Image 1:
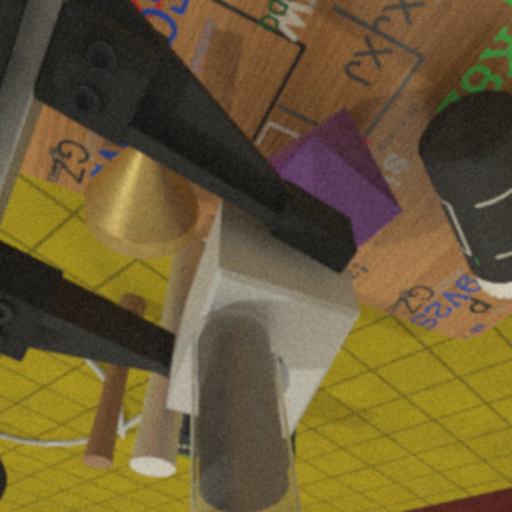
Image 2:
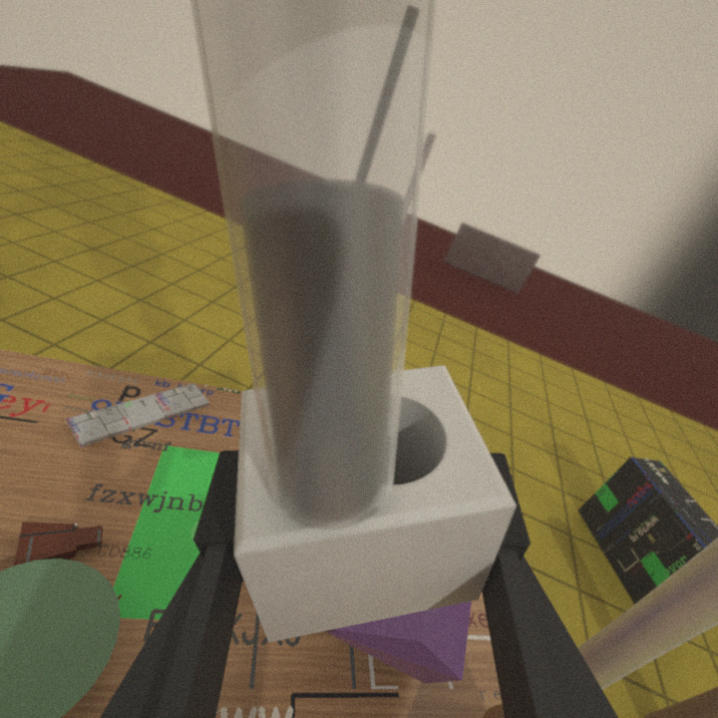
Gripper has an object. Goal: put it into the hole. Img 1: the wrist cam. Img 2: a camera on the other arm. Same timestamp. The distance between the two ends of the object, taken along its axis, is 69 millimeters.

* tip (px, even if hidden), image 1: [233, 338]
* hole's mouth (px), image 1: [248, 379]
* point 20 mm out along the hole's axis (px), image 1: [248, 445]
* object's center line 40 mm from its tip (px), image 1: [245, 497]
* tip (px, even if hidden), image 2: [332, 478]
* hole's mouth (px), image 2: [388, 435]
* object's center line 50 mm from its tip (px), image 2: [316, 29]
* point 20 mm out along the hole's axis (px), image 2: [393, 331]
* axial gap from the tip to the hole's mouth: 0.7 mm
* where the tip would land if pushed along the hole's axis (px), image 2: [332, 481]
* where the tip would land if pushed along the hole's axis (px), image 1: [233, 336]
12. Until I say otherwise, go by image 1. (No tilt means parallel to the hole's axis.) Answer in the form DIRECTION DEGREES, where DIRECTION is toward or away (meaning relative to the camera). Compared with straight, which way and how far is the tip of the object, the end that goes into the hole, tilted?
toward 3
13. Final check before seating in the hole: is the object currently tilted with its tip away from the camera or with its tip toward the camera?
It is tilted with its tip 3° toward the camera.
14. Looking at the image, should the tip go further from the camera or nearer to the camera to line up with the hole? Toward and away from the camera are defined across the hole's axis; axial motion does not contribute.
further
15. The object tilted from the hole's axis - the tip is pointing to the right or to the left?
left
